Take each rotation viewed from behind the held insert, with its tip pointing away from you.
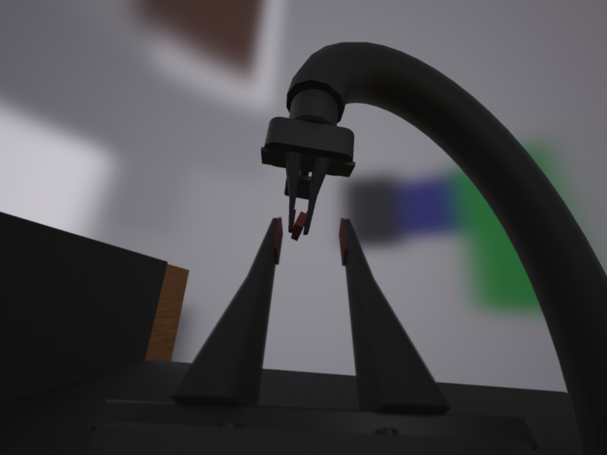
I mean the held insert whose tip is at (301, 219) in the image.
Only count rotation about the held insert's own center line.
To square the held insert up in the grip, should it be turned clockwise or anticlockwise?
clockwise
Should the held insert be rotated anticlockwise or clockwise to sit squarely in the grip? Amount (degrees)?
17° clockwise
